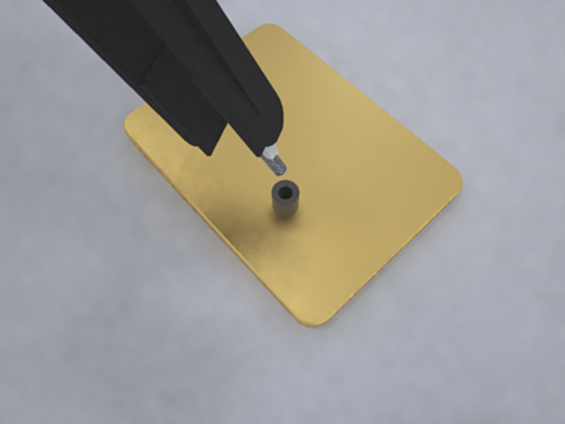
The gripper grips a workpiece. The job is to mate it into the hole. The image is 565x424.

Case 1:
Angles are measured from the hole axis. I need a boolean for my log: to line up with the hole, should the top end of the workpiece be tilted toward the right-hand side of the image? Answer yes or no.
yes

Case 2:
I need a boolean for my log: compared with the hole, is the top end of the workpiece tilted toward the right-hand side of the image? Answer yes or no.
no

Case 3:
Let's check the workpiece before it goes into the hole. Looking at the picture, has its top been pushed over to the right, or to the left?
Left

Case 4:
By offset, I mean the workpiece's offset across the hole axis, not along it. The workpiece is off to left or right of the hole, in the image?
Left

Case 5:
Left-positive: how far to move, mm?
-1.3 mm

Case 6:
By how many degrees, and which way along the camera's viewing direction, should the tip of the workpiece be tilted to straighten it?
11° away from the camera
